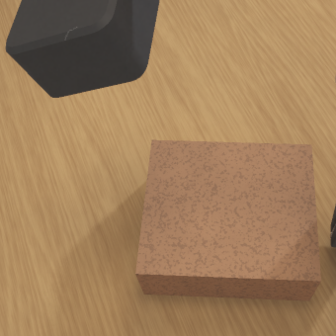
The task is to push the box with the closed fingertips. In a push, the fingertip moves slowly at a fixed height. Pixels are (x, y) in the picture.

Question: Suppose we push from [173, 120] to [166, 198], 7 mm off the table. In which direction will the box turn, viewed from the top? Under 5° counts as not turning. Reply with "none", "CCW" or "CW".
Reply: CCW
